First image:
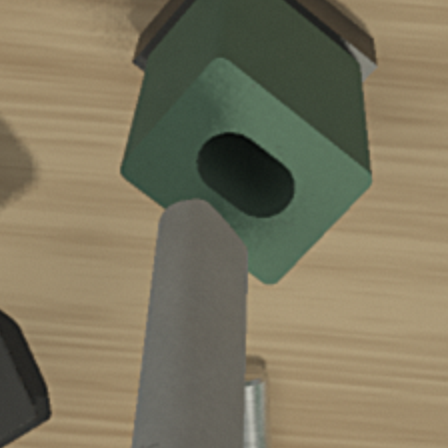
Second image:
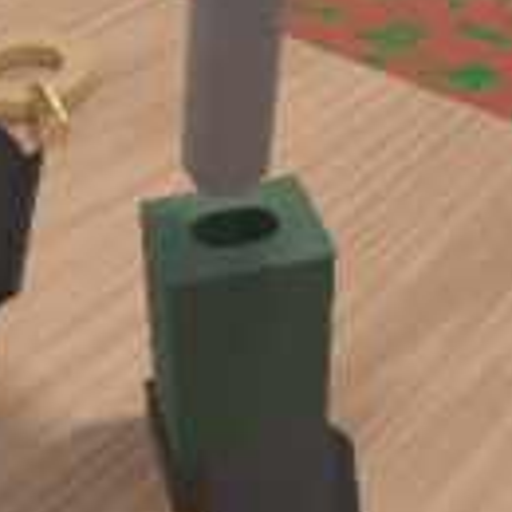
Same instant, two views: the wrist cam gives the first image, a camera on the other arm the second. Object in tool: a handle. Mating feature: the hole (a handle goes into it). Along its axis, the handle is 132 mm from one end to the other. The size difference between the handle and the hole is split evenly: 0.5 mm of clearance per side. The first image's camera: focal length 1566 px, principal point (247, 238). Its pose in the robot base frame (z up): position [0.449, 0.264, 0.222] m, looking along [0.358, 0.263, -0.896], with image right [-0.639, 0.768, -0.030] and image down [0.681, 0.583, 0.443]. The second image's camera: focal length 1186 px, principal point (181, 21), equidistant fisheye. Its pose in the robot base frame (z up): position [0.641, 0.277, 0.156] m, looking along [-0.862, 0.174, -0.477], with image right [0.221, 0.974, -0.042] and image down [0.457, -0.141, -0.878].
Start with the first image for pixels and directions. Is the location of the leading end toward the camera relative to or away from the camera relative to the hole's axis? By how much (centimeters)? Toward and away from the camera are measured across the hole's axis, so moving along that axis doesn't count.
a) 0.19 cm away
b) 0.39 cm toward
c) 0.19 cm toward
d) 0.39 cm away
a
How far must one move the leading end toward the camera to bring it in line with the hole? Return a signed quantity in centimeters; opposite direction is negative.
0.19
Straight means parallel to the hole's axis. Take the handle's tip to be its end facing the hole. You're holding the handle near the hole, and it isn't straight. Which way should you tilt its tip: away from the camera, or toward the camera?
away
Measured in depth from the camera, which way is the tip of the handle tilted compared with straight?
Toward the camera
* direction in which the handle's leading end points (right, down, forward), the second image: [-0.04, 0.86, 0.51]
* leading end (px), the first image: (204, 223)
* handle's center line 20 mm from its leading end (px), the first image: (197, 323)
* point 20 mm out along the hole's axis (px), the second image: (232, 109)
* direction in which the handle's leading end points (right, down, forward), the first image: [0.01, -0.52, 0.85]
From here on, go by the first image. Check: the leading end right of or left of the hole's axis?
left
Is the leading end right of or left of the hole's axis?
left
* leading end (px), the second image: (223, 187)
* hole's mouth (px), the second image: (235, 227)
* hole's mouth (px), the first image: (246, 175)
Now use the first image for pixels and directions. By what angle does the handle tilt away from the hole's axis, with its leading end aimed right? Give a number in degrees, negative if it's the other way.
-1
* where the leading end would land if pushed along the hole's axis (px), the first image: (209, 186)
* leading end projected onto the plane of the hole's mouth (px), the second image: (225, 246)
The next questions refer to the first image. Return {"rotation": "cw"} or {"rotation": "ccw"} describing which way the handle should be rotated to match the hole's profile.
{"rotation": "ccw"}
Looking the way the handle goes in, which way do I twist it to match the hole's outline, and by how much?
Counterclockwise, 12°
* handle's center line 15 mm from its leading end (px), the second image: (230, 95)
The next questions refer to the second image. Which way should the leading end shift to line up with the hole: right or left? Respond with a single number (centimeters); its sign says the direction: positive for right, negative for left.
0.15
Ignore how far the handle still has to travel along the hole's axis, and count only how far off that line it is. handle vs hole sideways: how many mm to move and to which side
1.5 mm, right
